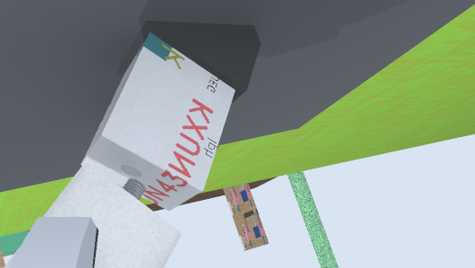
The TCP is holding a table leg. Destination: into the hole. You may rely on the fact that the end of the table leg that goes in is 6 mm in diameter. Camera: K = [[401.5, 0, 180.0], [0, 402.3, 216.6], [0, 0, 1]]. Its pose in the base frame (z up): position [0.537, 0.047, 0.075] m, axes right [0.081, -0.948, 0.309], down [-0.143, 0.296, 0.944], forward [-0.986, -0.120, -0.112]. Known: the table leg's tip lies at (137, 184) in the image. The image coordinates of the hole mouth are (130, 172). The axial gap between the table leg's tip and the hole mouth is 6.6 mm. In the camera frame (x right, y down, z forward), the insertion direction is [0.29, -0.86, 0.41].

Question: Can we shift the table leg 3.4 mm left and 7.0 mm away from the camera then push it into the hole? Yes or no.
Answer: No. Swing the table leg's rear end 10° right and 6° away from the camera, pivoting on its leading end. Then make that move, and guide it straight in.
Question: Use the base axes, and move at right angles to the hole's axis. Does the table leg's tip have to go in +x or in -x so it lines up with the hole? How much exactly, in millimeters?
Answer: -x, 6.3 mm
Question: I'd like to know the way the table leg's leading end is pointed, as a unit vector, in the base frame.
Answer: [-0.37, -0.67, -0.64]
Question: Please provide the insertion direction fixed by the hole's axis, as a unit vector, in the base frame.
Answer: [-0.26, -0.58, -0.77]
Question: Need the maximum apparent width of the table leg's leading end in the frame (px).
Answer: 20 px
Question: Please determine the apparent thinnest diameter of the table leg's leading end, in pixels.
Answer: 10 px
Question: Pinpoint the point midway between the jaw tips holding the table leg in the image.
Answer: (94, 259)
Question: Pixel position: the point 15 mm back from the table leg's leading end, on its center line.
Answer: (111, 224)
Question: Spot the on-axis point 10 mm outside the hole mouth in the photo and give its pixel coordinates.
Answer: (118, 199)
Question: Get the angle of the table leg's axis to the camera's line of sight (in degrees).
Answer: 58°
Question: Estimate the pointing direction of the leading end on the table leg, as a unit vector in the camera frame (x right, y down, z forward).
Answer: [0.41, -0.75, 0.52]
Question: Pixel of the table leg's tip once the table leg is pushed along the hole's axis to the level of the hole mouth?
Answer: (144, 166)
